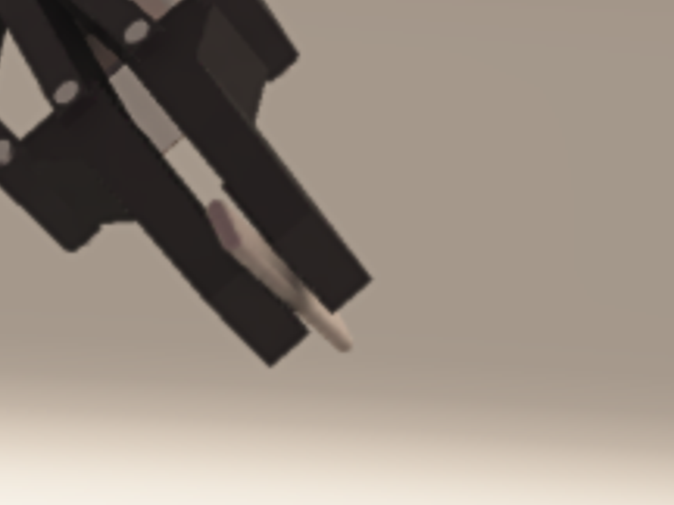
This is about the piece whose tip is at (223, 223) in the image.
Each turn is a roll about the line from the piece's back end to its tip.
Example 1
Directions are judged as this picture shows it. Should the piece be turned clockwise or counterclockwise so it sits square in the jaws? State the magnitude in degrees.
Counterclockwise, 12 deg
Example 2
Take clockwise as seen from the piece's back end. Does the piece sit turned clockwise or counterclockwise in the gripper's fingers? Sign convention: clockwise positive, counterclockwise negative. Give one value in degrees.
-12
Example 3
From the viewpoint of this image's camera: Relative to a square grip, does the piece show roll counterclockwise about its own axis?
No
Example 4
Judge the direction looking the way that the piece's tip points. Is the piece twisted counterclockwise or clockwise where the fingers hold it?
Counterclockwise
